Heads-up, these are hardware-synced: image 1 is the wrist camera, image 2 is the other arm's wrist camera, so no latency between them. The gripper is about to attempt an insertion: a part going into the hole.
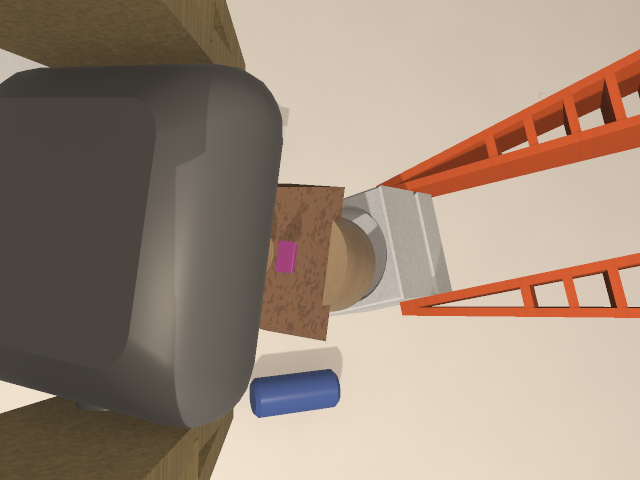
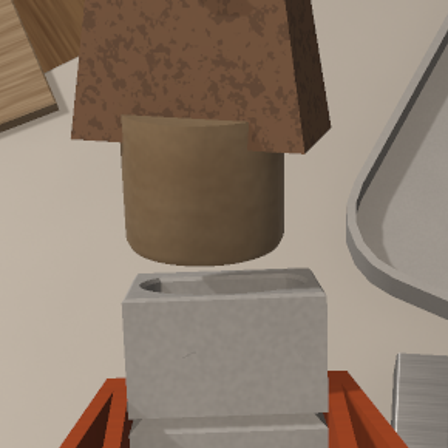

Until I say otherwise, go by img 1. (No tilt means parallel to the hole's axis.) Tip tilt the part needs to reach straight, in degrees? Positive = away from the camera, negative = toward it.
-12.6°
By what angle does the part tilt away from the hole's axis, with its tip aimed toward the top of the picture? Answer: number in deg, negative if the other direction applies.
-3.5
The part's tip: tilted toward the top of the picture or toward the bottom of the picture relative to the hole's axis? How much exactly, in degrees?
3.5° down
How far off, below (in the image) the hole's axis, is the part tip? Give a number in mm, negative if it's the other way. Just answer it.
1.9
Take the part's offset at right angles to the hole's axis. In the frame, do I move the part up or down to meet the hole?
up
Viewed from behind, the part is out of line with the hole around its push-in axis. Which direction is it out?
Clockwise
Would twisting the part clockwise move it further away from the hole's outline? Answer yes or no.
Yes
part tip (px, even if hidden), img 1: (332, 264)
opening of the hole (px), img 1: (344, 254)
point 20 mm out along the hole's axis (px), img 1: (280, 253)
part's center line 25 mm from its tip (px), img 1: (271, 255)
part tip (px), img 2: (205, 240)
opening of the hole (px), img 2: (223, 282)
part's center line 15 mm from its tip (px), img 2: (201, 111)
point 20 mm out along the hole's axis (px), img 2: (217, 106)
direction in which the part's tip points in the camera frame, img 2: [0.02, 0.88, 0.48]
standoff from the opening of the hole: 4.9 mm
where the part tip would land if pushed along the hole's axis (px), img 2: (206, 282)
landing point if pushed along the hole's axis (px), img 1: (346, 263)
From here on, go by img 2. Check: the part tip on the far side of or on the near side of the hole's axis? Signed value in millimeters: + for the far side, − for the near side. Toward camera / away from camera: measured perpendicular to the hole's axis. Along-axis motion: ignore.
-0.1
